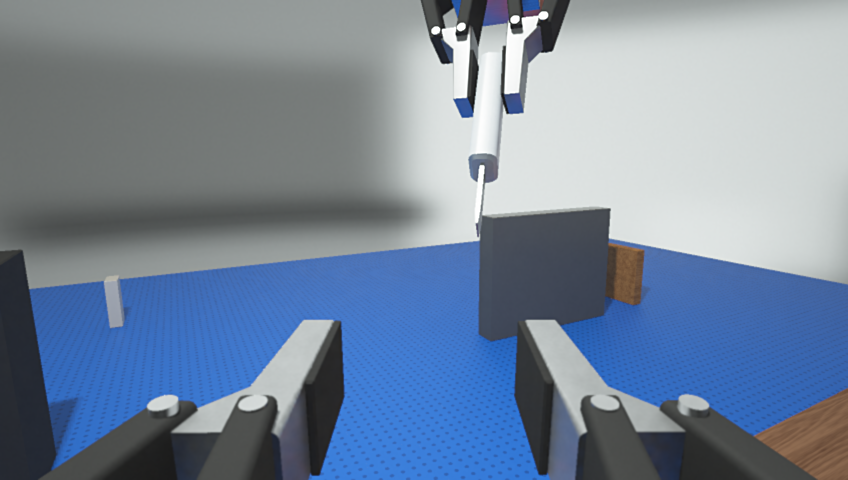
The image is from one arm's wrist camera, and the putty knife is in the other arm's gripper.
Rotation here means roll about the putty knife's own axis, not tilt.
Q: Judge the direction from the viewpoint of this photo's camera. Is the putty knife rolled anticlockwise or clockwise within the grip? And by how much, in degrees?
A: clockwise, 7°
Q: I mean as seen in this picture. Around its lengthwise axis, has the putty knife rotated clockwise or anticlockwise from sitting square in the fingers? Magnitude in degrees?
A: clockwise, 7°
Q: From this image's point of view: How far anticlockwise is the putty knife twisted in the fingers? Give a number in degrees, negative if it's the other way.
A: -7
